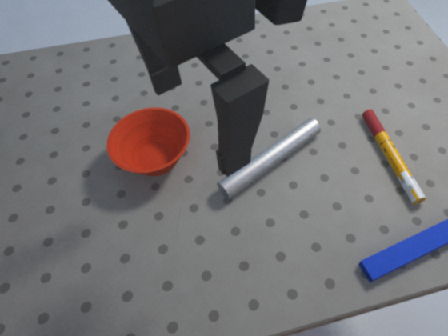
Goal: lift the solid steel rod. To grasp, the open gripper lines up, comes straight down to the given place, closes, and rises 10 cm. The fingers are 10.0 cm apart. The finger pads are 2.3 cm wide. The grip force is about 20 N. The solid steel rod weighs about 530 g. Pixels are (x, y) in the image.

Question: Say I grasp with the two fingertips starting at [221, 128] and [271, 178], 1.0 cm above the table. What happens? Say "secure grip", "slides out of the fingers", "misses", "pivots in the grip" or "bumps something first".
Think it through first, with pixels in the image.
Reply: Way in: clear.
The fingers overlap it by 1.4 cm from their tips.
Width at the pads: 2.4 cm
Once gripped, the pads press on it head-on.
Weight: about 530 g
Center of mass: [271, 156], 2.1 cm horizontally from the middle of where it's gripped
The pads can hold that.
Answer: secure grip
